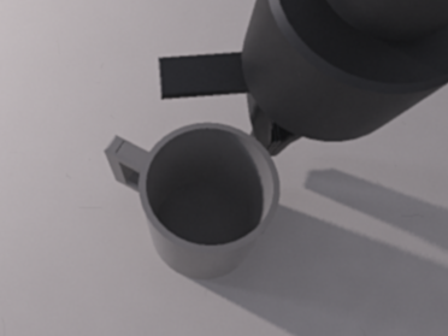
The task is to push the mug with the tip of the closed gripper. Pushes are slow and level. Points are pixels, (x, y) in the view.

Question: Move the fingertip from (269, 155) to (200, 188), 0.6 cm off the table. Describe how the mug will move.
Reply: It slides, and turns counterclockwise by about 20° (seen from above).
